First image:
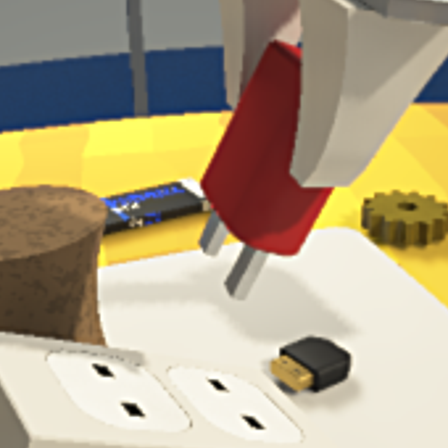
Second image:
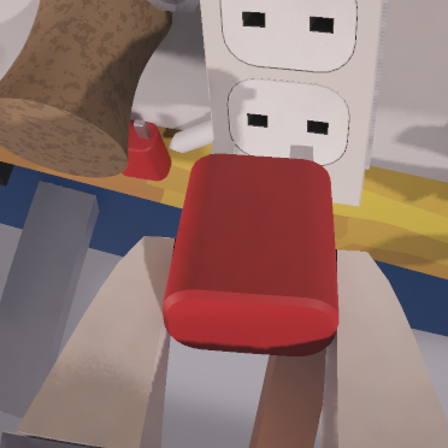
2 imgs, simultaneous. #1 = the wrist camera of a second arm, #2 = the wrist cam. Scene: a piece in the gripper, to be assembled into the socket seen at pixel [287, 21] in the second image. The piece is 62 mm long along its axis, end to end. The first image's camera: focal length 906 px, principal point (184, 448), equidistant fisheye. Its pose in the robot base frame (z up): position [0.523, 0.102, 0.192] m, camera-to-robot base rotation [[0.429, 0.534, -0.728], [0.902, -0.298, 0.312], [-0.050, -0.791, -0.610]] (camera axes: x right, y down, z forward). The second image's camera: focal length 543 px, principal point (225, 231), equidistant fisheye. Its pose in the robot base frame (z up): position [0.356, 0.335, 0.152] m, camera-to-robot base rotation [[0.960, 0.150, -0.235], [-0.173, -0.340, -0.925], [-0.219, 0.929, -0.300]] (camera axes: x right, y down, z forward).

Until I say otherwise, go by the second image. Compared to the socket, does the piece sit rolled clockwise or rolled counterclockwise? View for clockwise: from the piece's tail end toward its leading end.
Clockwise

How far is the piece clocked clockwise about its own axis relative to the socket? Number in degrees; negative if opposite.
4

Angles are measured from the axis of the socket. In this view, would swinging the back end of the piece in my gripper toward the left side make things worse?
No

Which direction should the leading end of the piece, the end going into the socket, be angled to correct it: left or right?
right

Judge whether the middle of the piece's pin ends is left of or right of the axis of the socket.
Right

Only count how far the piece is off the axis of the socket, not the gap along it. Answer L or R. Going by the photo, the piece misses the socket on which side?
R

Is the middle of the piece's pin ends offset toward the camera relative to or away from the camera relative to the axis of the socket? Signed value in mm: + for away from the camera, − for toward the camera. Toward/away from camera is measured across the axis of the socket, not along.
21

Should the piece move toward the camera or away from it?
toward
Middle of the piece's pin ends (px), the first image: (219, 271)
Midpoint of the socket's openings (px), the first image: (234, 403)
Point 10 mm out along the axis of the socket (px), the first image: (247, 373)
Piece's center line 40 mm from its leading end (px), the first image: (285, 143)
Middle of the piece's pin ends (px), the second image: (262, 147)
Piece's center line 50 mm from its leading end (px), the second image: (252, 285)
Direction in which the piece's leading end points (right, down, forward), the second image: [0.09, -0.72, 0.69]
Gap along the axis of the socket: 39 mm
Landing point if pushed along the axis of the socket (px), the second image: (287, 81)
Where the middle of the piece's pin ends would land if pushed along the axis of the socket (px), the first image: (171, 395)

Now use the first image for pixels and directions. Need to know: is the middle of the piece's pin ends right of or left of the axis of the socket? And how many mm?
Left, 18 mm

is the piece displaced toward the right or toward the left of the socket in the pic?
toward the left
